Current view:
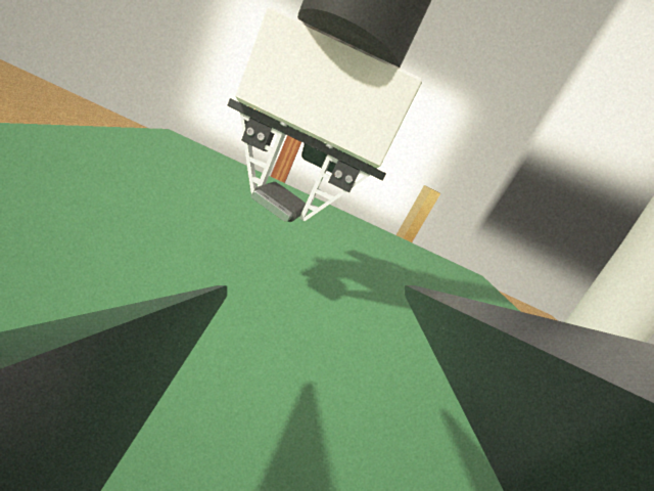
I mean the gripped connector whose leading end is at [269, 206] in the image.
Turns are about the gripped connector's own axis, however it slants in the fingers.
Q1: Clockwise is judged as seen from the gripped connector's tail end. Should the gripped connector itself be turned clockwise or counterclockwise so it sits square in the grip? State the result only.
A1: Clockwise
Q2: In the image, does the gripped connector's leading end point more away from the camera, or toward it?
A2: Toward
